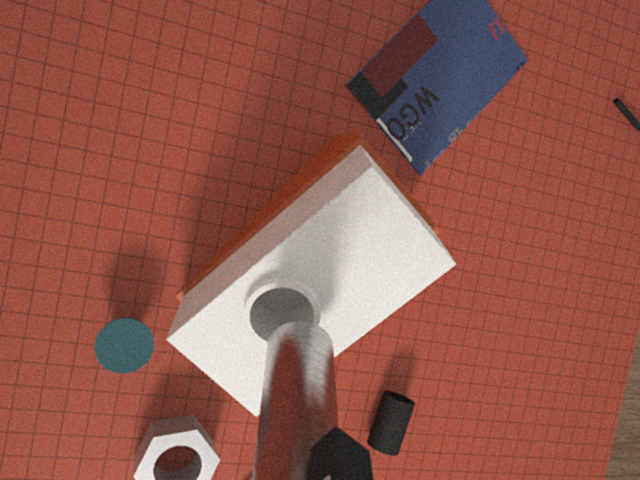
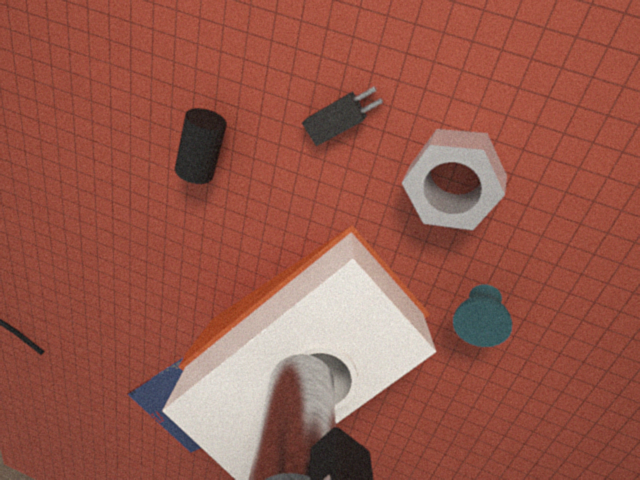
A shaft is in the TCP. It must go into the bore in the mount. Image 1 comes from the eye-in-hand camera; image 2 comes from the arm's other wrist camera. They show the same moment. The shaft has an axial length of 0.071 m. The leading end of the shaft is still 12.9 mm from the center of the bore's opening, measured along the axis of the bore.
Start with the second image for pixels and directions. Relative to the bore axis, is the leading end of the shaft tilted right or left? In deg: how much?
Left, 1.3°

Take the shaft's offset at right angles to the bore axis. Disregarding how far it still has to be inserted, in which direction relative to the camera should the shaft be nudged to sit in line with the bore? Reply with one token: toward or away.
away

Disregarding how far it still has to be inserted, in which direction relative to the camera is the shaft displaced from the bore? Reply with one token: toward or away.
toward

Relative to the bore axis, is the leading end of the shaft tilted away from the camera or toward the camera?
Away

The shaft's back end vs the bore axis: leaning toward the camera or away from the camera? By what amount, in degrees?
Toward, 5.2°

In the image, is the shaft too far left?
Yes
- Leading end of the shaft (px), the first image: [300, 348]
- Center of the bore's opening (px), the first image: [281, 316]
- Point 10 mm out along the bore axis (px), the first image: [281, 330]
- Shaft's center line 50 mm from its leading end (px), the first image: [297, 458]
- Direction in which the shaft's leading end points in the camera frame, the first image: [-0.02, -0.45, 0.89]
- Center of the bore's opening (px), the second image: [320, 380]
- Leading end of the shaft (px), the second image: [301, 384]
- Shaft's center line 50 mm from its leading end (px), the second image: [294, 465]
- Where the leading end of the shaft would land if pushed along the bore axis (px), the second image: [303, 366]
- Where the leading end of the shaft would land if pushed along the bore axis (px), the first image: [299, 330]

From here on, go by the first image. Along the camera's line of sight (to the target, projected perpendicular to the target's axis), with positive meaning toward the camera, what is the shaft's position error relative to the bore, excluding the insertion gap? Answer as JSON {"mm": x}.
{"mm": -6.0}

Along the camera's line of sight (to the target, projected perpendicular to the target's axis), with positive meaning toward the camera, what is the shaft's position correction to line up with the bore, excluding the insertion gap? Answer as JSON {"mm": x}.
{"mm": 6.0}

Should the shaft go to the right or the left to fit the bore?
It should go to the left.

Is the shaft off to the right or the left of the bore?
It's off to the right.
